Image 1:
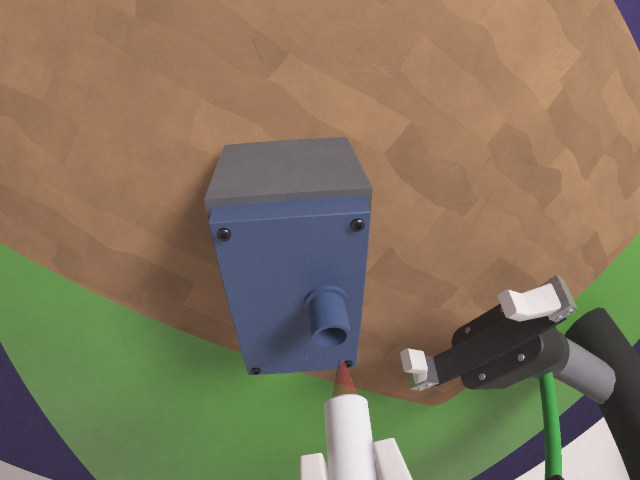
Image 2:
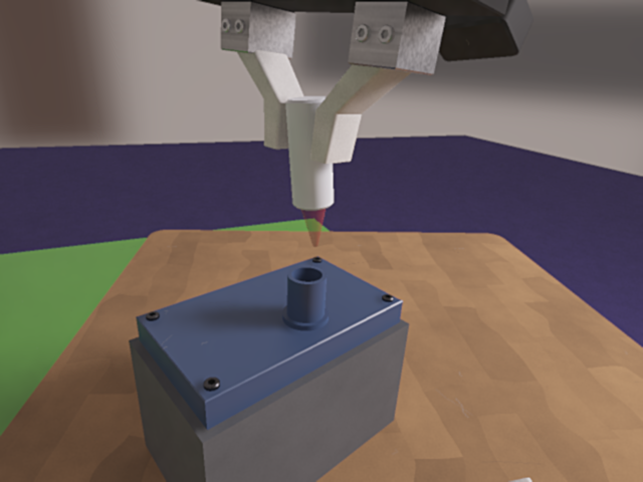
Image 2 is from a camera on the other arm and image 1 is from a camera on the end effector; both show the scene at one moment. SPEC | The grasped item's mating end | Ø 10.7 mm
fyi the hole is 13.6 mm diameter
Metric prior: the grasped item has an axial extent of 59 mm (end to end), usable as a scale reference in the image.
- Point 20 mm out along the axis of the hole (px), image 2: (308, 232)
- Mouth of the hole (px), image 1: (331, 337)
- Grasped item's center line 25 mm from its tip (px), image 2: (312, 189)
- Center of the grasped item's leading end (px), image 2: (315, 245)
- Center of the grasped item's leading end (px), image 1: (341, 360)

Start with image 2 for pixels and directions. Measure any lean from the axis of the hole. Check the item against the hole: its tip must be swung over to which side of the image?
Left
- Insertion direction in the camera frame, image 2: [-0.05, 0.92, 0.39]
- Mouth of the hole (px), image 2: (307, 274)
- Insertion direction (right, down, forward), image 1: [-0.10, -0.58, 0.81]

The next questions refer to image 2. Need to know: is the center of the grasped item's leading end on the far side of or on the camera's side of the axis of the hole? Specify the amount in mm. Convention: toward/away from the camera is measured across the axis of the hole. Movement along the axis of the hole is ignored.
0 mm
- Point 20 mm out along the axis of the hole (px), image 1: (337, 375)

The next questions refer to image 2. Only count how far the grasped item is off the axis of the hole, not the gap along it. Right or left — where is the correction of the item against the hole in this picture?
Left

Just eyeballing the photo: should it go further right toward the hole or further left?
It should go further left.
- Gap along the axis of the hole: 14 mm
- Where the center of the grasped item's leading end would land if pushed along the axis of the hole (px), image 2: (313, 275)
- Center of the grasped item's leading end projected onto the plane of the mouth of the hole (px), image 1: (336, 334)
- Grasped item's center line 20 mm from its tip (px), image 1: (345, 405)
